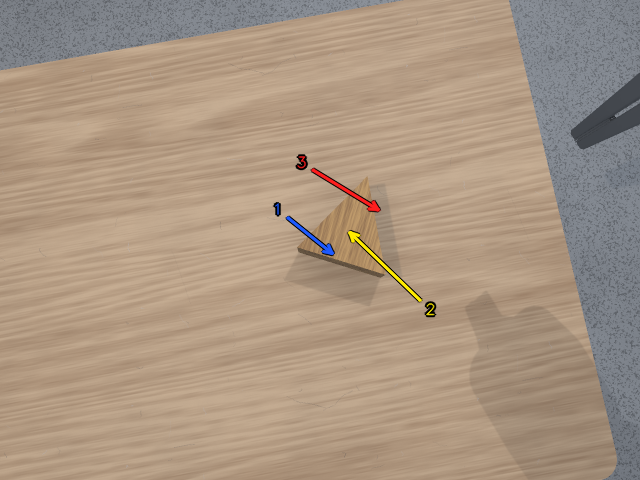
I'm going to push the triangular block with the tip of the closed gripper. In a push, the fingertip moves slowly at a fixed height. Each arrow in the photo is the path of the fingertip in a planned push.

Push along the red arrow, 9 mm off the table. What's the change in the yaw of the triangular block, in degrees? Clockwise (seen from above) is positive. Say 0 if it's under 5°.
40
